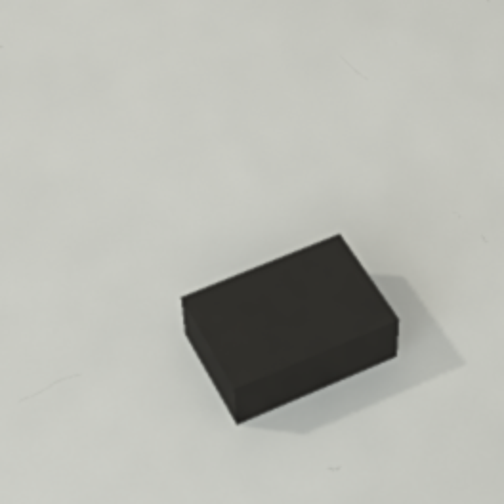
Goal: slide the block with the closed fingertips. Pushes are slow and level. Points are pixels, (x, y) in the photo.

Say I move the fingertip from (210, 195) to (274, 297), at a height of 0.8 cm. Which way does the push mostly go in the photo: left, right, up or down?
down

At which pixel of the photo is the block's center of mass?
(289, 327)

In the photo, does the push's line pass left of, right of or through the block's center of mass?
Through it

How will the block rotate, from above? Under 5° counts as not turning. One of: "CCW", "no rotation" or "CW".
no rotation
